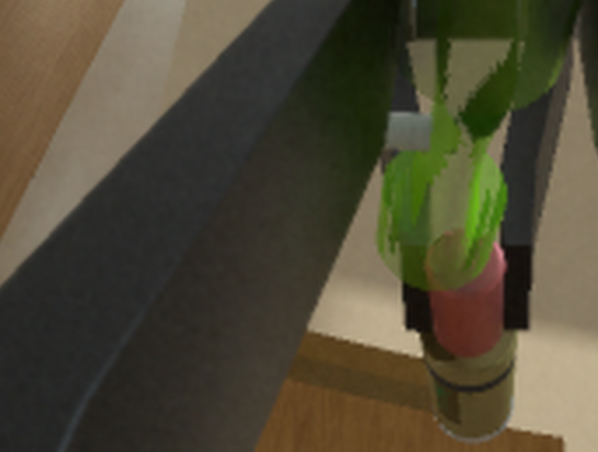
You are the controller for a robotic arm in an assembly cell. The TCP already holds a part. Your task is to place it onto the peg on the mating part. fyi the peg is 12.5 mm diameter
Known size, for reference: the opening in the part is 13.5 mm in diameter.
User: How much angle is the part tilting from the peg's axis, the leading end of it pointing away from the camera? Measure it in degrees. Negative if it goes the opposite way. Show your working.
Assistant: Leading end at [433, 240]
50 mm back along its center line: [475, 52]
If it were straight, that would be at [416, 74]
The difference has a component of 20.1 px further from the camera
At about 7.45 px/mm, that's 20.1 / 7.45 = 2.7 mm
Its back end leans asin(2.7 / 50) = 3° that way, so its leading end points nearer to the camera
Answer: -3
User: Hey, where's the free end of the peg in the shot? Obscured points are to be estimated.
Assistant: [464, 261]
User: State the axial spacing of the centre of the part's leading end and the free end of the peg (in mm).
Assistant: 9.4 mm
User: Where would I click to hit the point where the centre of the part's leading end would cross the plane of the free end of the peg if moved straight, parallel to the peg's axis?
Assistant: [436, 262]
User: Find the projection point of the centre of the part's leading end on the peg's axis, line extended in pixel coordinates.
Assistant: [463, 239]
